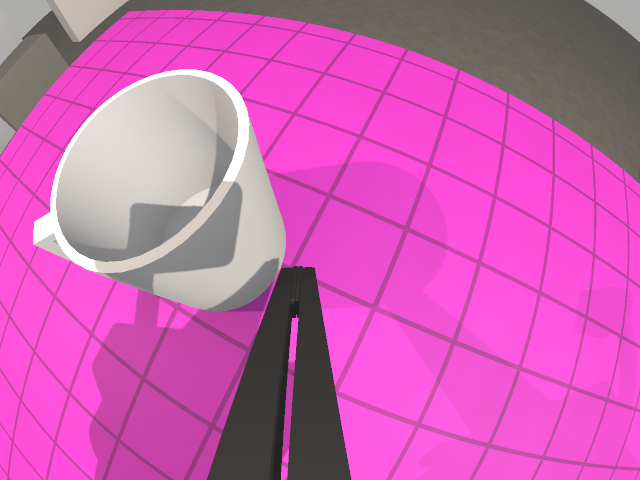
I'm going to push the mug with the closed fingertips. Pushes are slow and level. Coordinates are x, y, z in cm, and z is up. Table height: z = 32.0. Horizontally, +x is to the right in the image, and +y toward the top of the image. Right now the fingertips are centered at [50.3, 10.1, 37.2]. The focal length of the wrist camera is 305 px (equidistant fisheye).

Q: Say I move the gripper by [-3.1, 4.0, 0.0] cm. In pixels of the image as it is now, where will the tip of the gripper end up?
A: [234, 189]

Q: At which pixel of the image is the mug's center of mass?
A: [182, 220]

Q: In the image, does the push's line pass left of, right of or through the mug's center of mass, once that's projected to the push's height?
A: Right of it

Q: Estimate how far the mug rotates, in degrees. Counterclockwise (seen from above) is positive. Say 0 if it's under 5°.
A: 24
